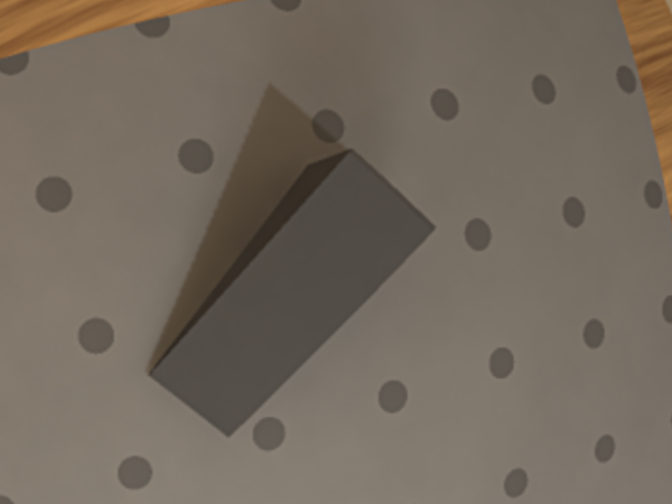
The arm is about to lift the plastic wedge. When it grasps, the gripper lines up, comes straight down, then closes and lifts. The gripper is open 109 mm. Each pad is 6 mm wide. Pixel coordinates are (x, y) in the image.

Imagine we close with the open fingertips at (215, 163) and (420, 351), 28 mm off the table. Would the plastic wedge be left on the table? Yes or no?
No
